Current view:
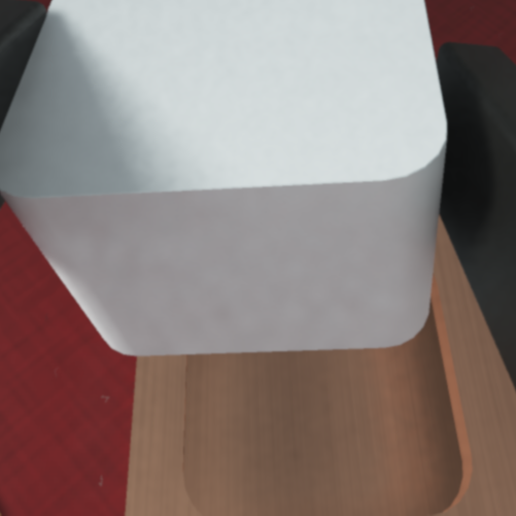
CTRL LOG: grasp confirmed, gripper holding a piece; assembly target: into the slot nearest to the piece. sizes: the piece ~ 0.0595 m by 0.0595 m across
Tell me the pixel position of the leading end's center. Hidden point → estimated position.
[267, 210]
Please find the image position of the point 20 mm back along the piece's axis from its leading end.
[252, 144]
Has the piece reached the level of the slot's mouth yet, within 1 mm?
No
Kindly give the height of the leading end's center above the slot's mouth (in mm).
48.3
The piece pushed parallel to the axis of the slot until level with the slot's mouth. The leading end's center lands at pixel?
[252, 304]
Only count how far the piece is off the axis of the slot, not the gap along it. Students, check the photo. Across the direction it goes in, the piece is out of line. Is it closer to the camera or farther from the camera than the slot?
Farther
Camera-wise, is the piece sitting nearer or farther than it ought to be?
farther
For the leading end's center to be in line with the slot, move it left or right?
Right
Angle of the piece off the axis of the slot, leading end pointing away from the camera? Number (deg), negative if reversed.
-2
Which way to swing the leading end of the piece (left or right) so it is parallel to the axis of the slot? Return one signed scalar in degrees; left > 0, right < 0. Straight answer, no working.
13
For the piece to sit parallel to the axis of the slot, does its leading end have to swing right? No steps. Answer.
No
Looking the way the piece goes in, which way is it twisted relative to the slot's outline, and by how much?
Clockwise, 5°
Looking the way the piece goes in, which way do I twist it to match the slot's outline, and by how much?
Counterclockwise, 5°
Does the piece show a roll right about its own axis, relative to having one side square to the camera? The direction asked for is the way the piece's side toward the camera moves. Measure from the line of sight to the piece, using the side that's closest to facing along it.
No
